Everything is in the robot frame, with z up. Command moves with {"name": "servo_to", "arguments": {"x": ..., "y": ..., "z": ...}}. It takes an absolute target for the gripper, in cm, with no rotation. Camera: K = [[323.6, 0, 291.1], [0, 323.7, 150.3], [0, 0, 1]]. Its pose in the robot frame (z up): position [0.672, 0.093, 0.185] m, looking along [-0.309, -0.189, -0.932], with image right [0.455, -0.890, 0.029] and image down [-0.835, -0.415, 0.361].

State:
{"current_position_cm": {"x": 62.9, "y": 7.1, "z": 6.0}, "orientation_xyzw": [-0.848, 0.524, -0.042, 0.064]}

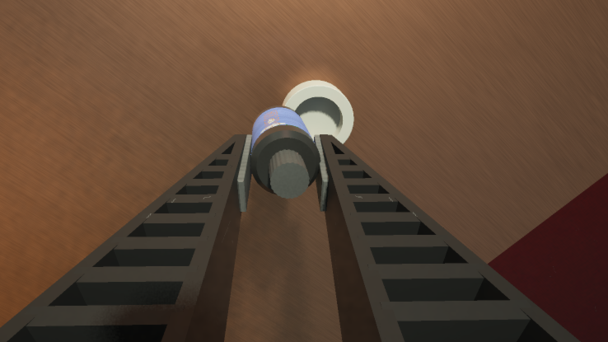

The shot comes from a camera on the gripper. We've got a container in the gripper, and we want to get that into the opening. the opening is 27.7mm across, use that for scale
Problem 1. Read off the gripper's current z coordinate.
6.0 cm
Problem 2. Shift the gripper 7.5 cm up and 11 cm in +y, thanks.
{"name": "servo_to", "arguments": {"x": 62.9, "y": 18.1, "z": 13.5}}
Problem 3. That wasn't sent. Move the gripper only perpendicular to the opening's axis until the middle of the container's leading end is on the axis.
{"name": "servo_to", "arguments": {"x": 63.6, "y": 5.1, "z": 6.0}}
